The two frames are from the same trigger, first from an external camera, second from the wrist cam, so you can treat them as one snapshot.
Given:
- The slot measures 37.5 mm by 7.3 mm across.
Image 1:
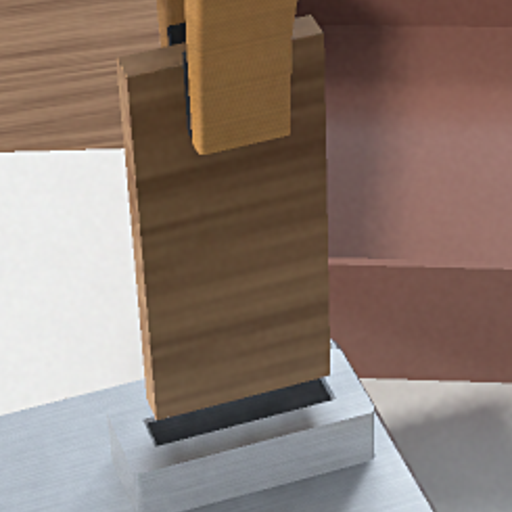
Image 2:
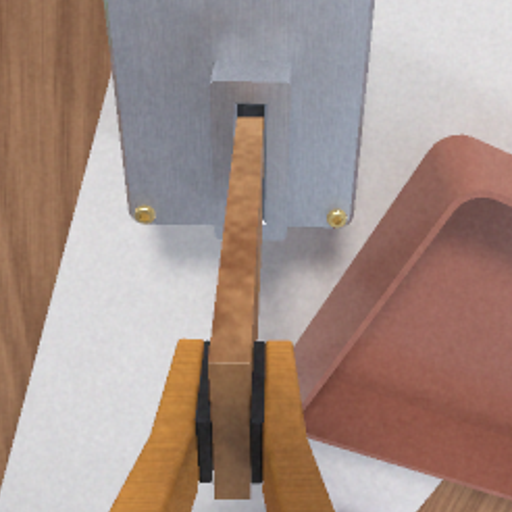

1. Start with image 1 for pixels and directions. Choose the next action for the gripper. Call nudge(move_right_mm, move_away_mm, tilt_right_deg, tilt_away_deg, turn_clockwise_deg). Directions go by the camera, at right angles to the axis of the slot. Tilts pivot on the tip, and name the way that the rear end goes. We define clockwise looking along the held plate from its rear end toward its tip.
nudge(-0.1, -0.1, 0, 0, 0)
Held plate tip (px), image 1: x=238, y=387
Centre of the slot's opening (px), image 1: x=239, y=409
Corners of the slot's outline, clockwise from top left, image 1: x=146, y=420, x=319, y=375, x=332, y=397, x=157, y=443
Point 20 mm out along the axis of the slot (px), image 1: x=235, y=334
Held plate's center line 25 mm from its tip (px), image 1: x=233, y=292
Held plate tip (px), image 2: x=250, y=178
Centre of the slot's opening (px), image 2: x=250, y=166
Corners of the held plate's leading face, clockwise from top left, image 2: x=236, y=117, x=263, y=117, x=262, y=232, x=238, y=232
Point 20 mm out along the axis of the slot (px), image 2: x=247, y=208
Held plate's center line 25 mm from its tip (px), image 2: x=246, y=234
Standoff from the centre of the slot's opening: 6 mm
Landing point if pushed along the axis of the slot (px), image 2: x=251, y=166
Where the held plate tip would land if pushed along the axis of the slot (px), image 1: x=240, y=408

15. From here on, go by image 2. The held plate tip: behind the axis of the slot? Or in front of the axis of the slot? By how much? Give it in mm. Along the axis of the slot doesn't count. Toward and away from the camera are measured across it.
0 mm

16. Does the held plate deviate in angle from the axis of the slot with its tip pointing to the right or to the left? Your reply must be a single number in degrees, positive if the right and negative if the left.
0

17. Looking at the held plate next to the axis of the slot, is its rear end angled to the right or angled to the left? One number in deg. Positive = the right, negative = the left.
0
